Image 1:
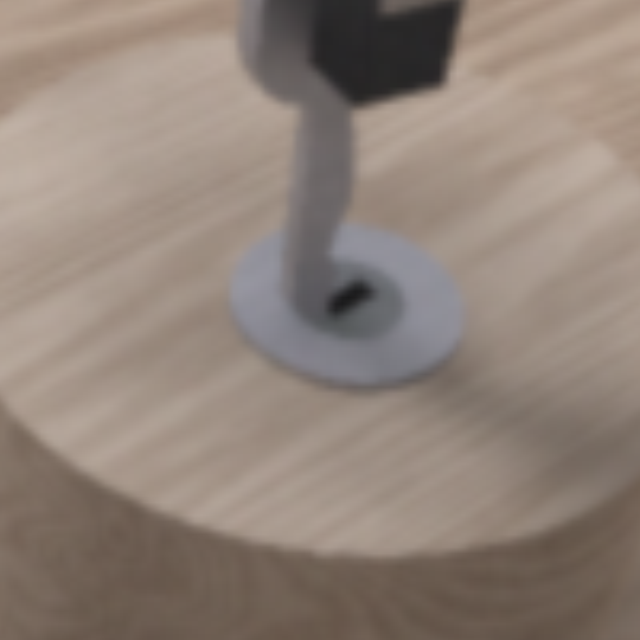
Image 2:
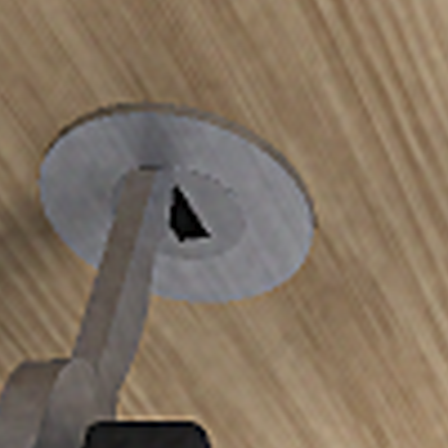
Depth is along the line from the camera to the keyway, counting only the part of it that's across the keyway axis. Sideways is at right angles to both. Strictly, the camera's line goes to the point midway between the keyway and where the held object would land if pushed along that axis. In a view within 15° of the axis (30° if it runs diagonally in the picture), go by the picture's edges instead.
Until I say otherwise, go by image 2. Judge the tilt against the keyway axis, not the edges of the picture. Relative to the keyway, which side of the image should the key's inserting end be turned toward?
Right
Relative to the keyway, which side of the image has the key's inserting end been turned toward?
Left
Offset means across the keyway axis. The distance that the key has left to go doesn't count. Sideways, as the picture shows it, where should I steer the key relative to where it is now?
Further right
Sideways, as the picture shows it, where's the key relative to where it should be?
Too far left
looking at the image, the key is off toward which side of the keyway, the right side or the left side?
the left side
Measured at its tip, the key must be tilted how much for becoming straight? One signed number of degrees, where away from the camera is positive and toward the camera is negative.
-2°
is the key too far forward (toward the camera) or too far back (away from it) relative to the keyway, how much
too far forward, 4.5 mm
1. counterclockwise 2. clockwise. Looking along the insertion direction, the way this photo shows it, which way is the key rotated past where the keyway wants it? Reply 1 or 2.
2
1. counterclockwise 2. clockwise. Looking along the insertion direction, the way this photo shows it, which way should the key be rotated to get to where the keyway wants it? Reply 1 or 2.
1
